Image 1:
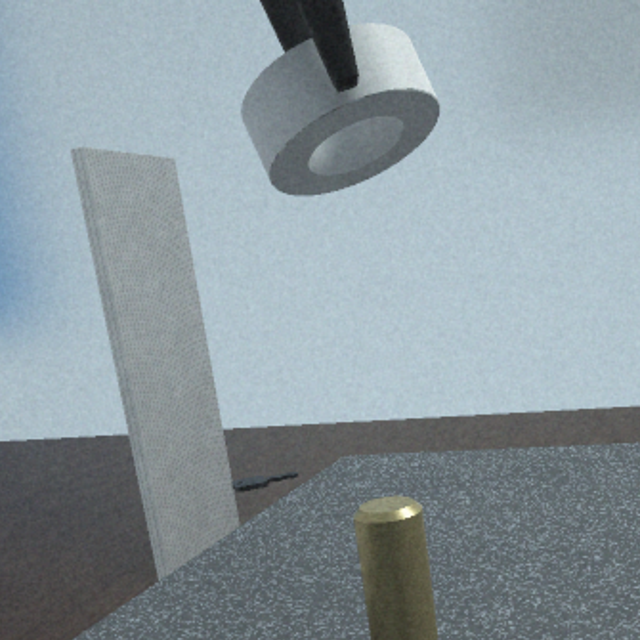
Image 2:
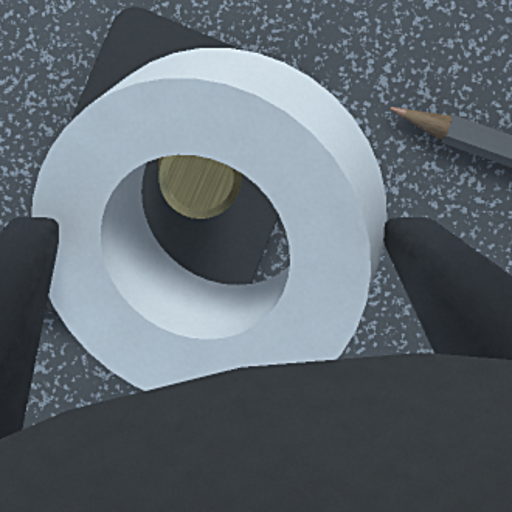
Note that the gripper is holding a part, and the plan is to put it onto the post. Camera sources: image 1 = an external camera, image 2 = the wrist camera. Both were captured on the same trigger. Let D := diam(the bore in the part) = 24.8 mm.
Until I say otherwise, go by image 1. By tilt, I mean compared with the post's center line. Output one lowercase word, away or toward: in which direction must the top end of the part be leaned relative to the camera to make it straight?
toward

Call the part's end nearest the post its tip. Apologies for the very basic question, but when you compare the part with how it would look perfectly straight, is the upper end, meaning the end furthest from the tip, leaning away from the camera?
Yes

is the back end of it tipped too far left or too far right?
left

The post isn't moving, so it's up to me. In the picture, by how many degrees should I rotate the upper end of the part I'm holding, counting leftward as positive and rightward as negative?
-17°

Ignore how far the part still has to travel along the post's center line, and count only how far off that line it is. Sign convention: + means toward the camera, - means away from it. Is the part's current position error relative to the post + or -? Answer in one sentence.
The error is -.

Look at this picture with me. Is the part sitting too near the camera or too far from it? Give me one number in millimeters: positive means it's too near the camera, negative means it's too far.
-1 mm
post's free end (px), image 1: [386, 504]
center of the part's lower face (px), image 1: [356, 147]
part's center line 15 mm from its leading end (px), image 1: [330, 90]
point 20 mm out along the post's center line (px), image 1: [376, 430]
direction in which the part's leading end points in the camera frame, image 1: [0.42, 0.91, -0.03]
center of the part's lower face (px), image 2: [225, 202]
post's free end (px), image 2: [200, 177]
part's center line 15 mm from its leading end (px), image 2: [195, 244]
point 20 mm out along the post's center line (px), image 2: [204, 186]
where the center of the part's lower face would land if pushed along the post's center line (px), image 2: [199, 158]
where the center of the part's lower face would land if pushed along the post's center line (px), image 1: [402, 501]

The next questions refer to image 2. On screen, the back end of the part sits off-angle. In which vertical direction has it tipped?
Down

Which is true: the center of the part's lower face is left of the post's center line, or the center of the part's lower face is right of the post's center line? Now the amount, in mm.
0 mm
